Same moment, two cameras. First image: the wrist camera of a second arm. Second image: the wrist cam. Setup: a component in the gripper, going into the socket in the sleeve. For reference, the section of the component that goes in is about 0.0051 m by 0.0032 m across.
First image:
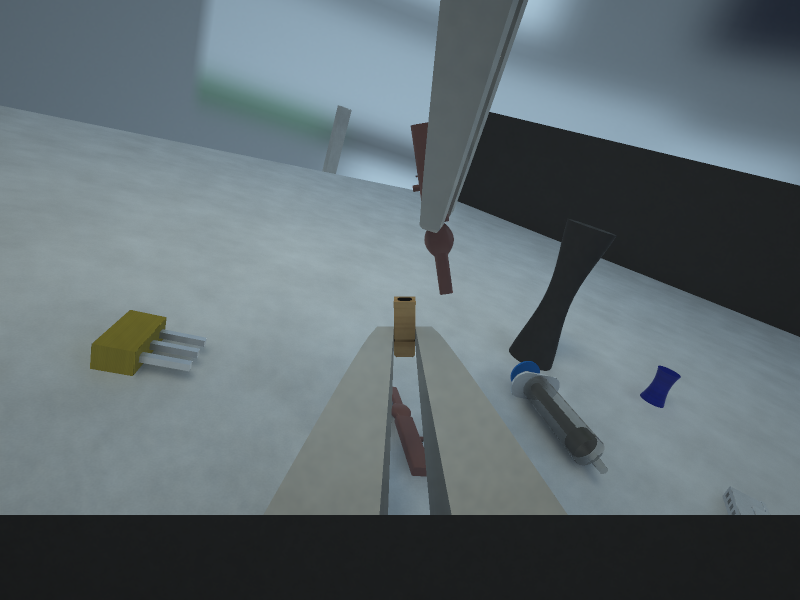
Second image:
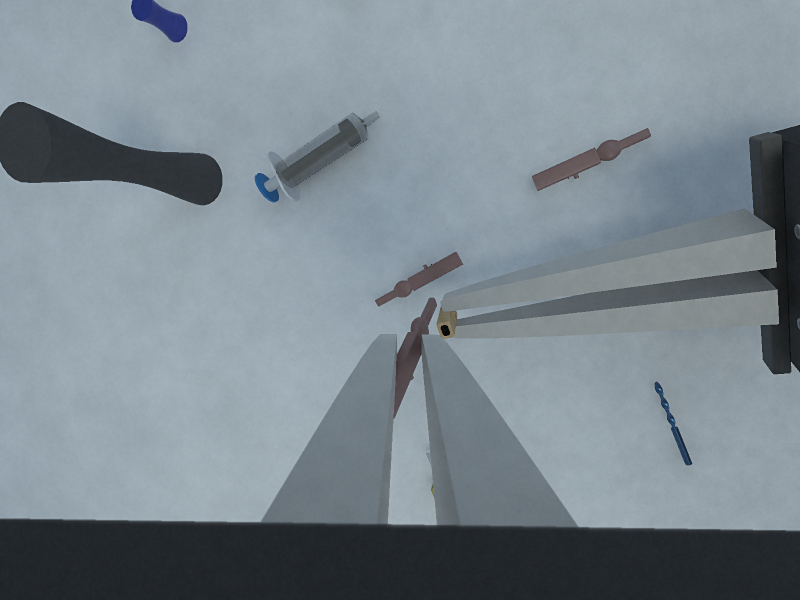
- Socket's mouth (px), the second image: (445, 330)
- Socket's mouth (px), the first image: (404, 299)
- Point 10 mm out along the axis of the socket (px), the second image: (443, 341)

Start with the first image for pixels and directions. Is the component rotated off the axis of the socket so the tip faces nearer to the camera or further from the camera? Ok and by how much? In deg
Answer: Nearer, 11 deg

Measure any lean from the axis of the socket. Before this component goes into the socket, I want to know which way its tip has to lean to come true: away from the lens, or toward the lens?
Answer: Away from the lens

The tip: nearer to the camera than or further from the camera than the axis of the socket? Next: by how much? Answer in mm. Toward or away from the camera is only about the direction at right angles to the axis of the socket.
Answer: Further, 1.6 mm

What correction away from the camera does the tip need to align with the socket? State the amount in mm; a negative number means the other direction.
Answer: -1.6
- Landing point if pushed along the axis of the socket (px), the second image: (433, 300)
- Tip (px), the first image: (446, 293)

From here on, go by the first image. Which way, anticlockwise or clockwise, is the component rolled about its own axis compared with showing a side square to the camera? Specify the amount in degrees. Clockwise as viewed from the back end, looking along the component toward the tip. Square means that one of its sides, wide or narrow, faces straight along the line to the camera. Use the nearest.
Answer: Can't tell exactly from this view: somewhere between 29 deg clockwise and 6 deg anticlockwise. A closer look or another angle would help.
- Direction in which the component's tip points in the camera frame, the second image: [0.32, -0.57, 0.76]
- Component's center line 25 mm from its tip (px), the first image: (437, 228)
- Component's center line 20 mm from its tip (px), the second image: (420, 329)
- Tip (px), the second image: (433, 301)

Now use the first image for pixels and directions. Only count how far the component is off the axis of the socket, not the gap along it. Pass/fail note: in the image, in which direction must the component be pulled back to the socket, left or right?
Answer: Left

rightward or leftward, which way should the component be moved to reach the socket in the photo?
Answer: leftward

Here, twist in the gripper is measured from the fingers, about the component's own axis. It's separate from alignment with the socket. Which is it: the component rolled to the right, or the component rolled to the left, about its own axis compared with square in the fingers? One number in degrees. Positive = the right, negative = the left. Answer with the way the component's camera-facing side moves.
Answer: 20
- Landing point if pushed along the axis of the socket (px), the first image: (446, 298)
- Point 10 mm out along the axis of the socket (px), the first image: (404, 274)

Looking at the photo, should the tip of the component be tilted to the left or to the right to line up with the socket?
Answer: To the left.

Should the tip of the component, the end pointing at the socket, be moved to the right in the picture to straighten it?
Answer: No
